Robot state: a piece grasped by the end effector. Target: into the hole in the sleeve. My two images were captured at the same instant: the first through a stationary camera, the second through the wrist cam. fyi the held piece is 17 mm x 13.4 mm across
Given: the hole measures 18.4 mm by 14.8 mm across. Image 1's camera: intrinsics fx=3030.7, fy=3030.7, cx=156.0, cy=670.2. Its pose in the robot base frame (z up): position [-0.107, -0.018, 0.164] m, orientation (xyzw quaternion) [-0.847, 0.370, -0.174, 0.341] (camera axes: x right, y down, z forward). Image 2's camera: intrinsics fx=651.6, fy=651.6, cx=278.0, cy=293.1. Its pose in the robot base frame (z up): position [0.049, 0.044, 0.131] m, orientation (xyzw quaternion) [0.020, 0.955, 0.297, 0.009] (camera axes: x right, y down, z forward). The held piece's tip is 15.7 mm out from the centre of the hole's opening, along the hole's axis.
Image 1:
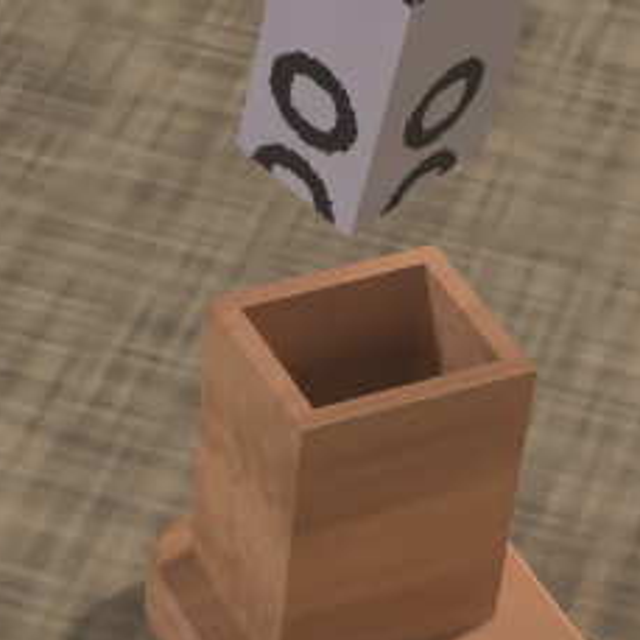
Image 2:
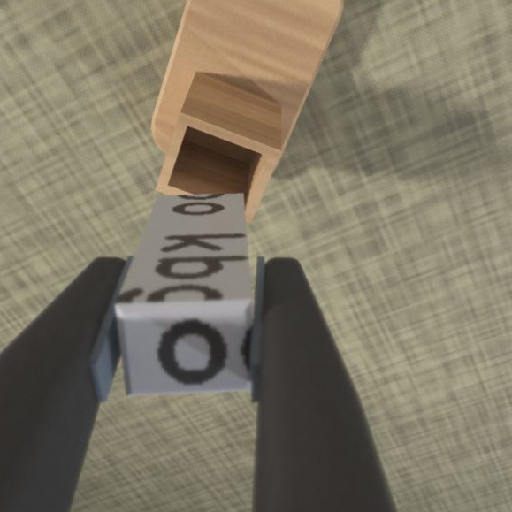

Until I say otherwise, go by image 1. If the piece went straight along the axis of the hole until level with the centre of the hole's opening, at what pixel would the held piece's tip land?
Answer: [343, 298]
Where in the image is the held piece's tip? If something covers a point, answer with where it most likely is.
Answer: [359, 152]
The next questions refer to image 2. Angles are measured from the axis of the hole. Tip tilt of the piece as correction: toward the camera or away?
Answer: As correction, the tip should be tilted 12° toward the camera.
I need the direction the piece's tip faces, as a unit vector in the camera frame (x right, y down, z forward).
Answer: [-0.07, -0.39, 0.92]
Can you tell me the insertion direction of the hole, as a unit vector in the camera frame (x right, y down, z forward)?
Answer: [0.01, -0.57, 0.82]
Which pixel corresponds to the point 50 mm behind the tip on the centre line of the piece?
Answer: [189, 335]
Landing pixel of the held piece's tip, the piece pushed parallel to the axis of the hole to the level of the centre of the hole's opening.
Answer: [209, 191]
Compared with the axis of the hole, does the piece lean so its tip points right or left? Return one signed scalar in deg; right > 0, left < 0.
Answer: -2
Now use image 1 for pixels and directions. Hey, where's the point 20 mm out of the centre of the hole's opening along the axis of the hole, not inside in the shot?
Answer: [393, 145]
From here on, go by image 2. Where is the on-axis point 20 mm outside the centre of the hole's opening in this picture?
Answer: [208, 213]
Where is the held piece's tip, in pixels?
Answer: [202, 225]
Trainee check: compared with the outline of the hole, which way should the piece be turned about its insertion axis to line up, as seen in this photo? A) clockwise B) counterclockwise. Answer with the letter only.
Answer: A
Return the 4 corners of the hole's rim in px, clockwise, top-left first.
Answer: [187, 125], [268, 156], [244, 212], [167, 185]
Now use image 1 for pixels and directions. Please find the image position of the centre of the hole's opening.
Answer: [370, 334]
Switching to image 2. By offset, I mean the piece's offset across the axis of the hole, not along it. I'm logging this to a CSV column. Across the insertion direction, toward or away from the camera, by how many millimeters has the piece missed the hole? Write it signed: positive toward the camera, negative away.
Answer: -5
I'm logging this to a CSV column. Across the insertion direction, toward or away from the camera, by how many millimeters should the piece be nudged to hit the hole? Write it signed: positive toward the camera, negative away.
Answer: 5
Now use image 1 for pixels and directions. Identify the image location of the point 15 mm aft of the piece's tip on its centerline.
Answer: [392, 24]
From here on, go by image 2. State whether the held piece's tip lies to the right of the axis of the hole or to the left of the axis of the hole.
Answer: left
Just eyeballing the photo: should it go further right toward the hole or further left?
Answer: It should go further right.
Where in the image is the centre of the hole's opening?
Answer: [217, 170]
